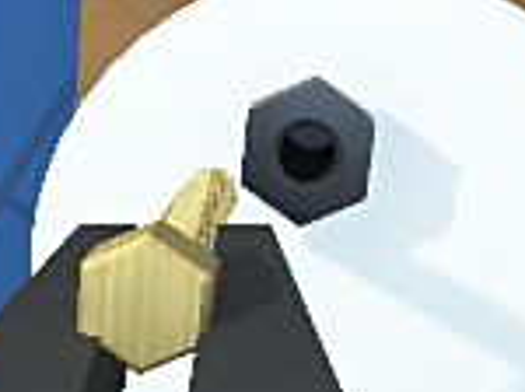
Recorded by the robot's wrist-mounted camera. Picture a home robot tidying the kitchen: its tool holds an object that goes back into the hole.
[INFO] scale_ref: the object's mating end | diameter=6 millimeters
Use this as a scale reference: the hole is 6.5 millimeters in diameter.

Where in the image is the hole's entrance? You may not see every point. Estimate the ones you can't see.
(307, 156)

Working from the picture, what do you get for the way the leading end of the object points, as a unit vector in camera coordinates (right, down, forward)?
[0.00, -0.25, 0.97]

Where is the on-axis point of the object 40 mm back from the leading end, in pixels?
(146, 302)

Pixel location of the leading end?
(212, 192)

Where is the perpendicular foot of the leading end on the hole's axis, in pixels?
(306, 159)

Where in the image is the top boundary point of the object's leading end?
(211, 166)

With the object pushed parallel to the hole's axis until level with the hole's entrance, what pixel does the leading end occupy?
(213, 189)

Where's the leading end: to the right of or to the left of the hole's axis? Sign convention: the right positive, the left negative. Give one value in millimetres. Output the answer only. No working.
-10.4

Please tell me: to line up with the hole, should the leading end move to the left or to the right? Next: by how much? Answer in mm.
right, 10.4 mm

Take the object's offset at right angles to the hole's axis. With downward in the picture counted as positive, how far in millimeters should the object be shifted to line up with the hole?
-3.7 mm

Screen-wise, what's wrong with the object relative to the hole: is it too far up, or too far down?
It's too far down on the screen.
